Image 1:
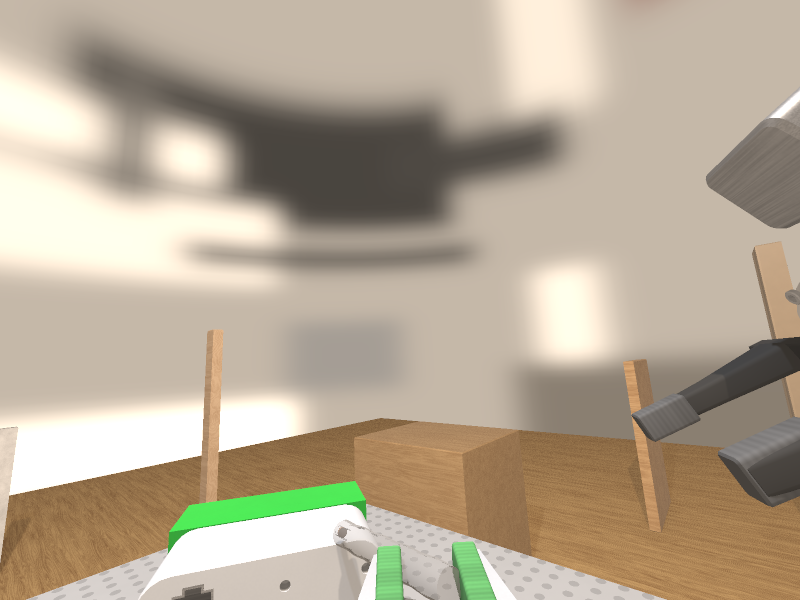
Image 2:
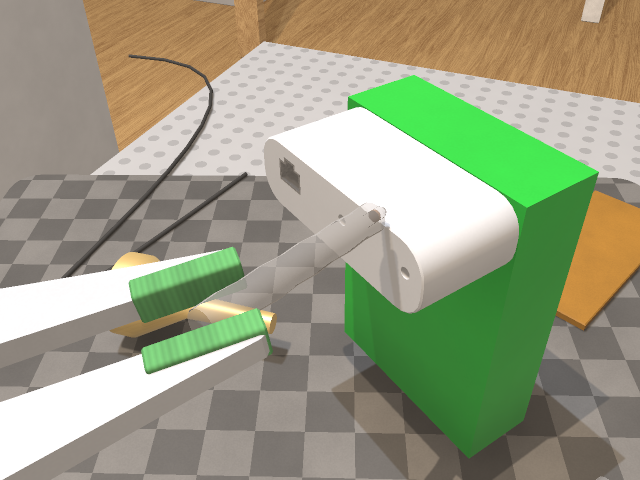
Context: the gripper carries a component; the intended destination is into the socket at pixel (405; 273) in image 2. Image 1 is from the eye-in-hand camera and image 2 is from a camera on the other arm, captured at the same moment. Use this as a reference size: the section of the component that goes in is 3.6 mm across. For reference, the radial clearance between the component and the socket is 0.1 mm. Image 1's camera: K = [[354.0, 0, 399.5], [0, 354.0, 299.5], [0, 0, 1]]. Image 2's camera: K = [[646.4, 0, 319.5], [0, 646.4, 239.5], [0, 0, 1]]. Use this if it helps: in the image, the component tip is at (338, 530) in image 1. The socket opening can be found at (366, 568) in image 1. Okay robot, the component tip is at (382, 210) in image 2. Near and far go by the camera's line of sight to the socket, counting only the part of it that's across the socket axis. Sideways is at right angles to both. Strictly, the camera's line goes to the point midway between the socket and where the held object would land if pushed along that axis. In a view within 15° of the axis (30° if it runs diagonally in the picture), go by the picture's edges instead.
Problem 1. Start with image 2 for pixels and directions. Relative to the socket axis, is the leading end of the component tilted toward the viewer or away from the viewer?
away
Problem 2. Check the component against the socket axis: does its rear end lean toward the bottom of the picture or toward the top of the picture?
down
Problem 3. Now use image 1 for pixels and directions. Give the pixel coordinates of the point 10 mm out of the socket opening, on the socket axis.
(371, 581)
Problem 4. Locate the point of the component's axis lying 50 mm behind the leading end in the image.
(406, 564)
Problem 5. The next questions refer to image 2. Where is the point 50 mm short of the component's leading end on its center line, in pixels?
(264, 285)
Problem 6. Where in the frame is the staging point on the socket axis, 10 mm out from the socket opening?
(378, 286)
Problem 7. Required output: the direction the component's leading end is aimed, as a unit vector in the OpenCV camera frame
[0.62, -0.38, 0.68]
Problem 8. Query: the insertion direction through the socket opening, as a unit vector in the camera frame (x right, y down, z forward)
[0.83, -0.36, 0.43]
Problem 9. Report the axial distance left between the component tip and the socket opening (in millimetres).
0.6 mm
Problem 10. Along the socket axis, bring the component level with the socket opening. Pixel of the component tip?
(383, 210)
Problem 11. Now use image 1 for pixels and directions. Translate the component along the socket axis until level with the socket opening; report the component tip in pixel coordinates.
(338, 529)
